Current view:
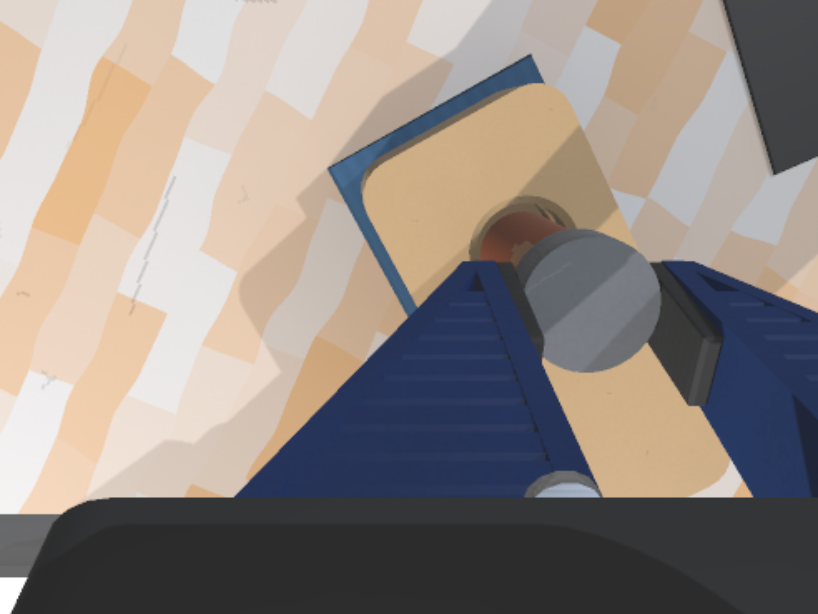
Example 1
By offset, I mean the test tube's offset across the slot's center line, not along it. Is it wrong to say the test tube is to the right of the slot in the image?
Yes
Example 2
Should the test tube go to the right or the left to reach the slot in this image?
The right
